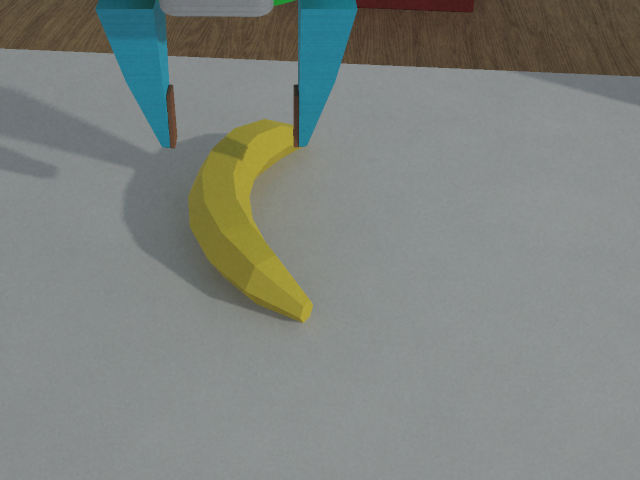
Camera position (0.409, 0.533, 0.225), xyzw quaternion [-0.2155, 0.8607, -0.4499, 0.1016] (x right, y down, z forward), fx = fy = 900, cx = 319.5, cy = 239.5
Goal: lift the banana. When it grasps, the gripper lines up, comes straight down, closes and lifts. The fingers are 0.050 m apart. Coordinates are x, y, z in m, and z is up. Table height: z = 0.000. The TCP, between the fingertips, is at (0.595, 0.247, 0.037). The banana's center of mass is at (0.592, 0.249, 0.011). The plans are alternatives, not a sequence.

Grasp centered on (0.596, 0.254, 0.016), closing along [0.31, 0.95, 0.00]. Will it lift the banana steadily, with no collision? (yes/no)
no

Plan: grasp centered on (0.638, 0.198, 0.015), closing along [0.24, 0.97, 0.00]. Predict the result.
The fingers miss it, and close on air.

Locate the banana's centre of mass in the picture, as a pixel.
(239, 198)
